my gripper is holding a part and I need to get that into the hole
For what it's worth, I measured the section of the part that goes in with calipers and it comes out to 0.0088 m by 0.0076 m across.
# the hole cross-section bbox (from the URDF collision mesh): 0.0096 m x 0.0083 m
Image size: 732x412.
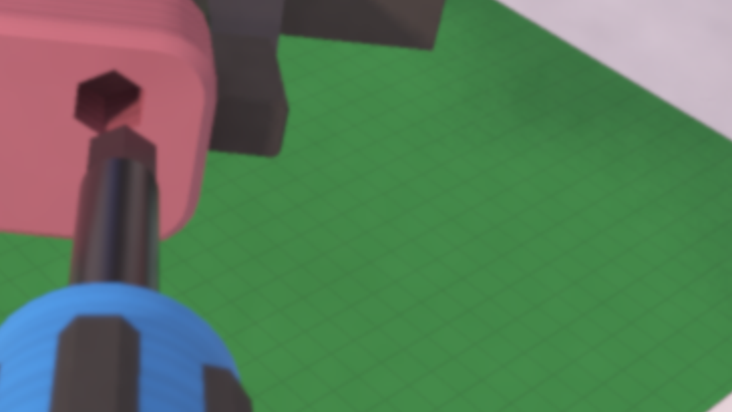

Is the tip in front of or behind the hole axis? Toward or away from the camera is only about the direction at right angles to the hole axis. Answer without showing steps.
Behind

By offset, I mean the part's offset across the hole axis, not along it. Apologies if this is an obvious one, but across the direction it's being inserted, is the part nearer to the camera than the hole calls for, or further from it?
further

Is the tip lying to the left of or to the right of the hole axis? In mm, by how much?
1.3 mm right

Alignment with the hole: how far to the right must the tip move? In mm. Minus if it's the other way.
-1.3

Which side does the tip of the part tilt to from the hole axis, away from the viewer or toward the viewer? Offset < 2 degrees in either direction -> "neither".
Away

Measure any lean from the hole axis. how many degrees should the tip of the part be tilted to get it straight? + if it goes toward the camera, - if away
+6°

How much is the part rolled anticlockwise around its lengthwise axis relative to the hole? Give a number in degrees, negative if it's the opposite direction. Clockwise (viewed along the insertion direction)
+1

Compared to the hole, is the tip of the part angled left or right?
Right.

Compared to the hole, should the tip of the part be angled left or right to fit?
Left.

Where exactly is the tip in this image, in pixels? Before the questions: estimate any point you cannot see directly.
x=121, y=157

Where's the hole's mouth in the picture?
x=109, y=104

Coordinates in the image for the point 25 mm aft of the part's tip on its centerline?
x=115, y=259

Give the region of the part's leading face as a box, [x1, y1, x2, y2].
[91, 128, 151, 185]

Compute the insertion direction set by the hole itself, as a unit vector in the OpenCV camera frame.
[0.05, -0.45, 0.89]

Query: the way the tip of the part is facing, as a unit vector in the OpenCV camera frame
[0.08, -0.35, 0.93]

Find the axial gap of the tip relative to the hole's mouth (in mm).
11.5

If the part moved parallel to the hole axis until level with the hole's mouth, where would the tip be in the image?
x=120, y=110

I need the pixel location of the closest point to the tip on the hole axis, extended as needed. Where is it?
x=109, y=151
